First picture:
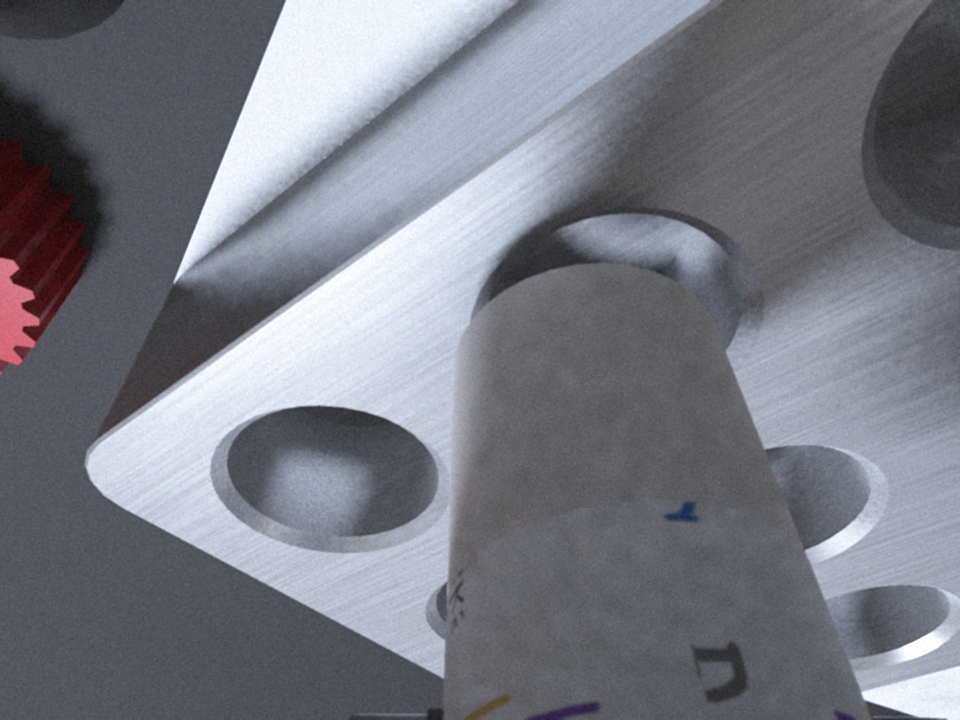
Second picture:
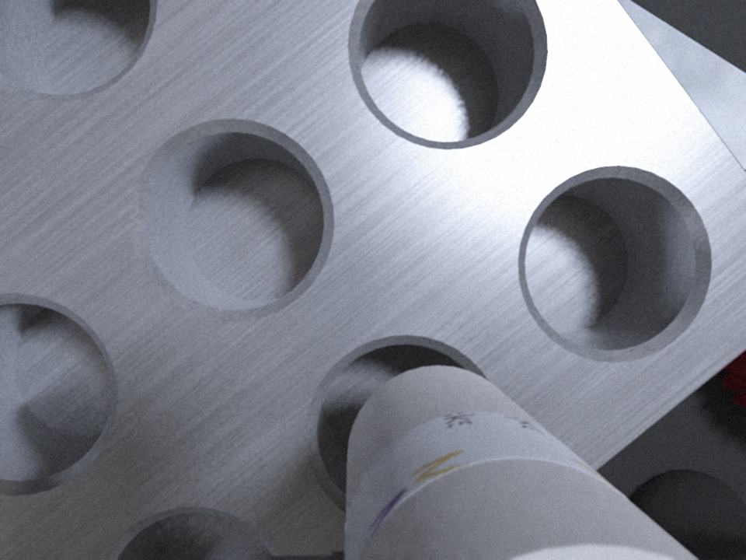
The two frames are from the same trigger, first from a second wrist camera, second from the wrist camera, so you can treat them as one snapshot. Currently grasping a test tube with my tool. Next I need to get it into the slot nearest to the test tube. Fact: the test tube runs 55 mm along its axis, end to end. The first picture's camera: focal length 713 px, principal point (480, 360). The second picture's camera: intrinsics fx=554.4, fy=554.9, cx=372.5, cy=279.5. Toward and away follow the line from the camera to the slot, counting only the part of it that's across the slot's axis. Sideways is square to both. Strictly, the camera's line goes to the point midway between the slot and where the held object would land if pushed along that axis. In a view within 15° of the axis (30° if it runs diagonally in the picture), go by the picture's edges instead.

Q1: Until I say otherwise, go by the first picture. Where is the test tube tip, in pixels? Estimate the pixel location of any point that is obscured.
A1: (583, 365)

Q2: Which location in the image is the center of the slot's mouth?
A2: (614, 335)

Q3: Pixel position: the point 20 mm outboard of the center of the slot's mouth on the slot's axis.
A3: (646, 476)

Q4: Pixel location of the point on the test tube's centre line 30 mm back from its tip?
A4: (631, 641)

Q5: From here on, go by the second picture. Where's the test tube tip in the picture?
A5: (436, 453)

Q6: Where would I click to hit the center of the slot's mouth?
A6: (405, 433)

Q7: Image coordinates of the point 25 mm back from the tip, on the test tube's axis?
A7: (471, 531)

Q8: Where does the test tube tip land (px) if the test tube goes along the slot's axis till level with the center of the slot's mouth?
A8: (430, 440)

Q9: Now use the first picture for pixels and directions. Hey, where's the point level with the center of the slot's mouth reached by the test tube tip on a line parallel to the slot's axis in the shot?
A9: (577, 327)

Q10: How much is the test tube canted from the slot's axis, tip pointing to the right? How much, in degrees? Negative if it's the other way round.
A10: 0.0

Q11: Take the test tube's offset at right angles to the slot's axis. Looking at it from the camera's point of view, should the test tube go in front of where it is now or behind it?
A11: behind

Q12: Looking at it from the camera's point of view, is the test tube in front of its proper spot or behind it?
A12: front
